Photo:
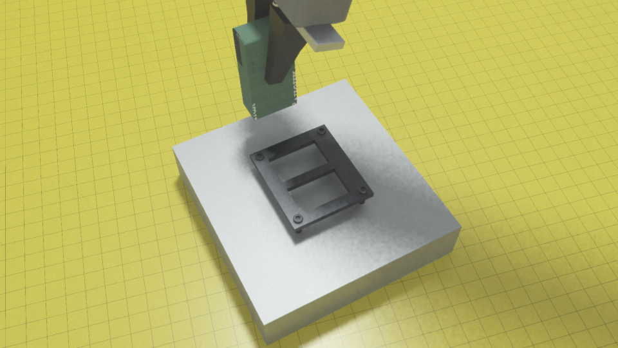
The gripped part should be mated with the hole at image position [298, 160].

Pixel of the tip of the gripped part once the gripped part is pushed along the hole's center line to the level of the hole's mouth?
(271, 119)
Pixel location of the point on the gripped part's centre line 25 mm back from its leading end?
(267, 78)
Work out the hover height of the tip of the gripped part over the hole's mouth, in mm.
16.5
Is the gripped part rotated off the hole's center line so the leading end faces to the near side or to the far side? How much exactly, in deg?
3 deg to the near side
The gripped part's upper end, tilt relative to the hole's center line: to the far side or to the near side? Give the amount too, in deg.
3 deg to the far side
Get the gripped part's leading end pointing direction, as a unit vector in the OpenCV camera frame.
[0.02, 0.63, 0.78]
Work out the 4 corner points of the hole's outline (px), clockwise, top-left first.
(268, 159), (314, 139), (329, 161), (282, 182)
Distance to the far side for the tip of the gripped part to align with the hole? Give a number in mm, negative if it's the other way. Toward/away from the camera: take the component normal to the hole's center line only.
-39.6
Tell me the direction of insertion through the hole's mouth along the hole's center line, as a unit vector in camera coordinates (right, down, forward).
[0.00, 0.59, 0.81]
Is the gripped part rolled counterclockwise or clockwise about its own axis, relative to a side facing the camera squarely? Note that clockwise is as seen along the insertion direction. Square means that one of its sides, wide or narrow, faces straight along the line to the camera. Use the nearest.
counterclockwise
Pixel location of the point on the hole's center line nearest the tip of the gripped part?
(298, 146)
